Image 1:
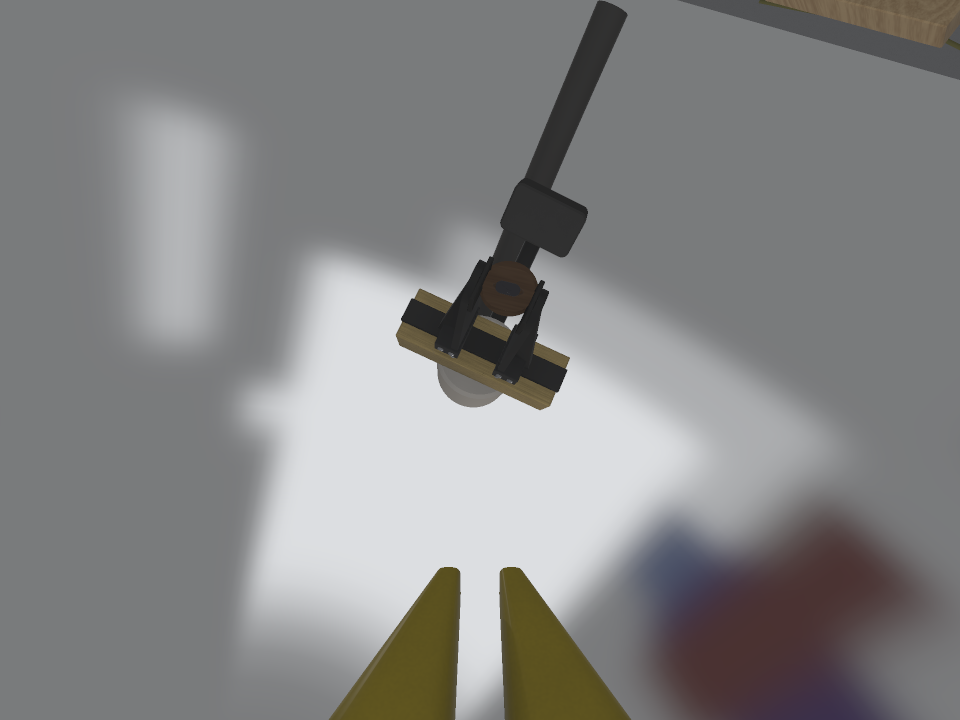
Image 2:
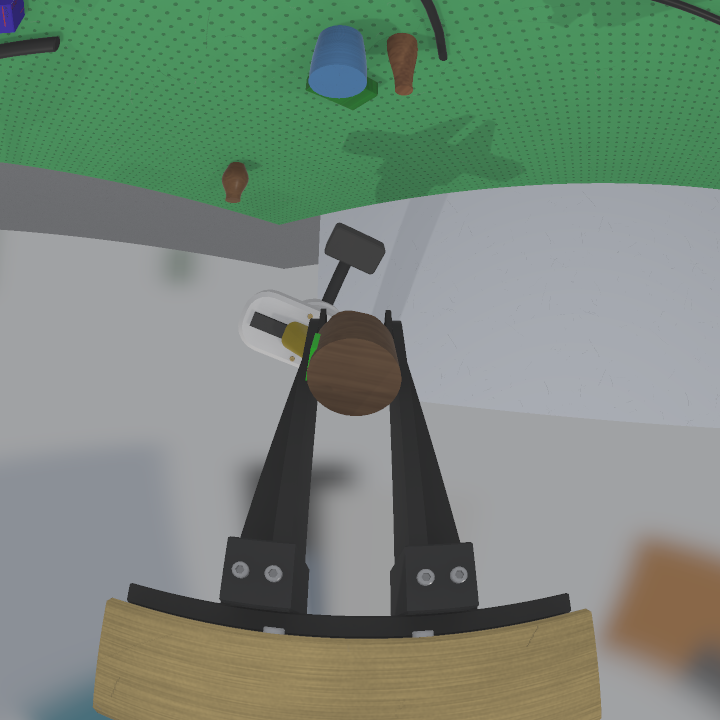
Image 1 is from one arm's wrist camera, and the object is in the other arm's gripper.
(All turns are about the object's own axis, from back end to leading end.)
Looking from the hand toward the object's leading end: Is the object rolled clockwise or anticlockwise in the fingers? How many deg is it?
clockwise, 11°
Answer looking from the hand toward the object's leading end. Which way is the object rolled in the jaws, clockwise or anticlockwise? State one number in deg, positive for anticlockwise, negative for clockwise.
-11
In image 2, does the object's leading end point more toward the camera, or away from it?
away
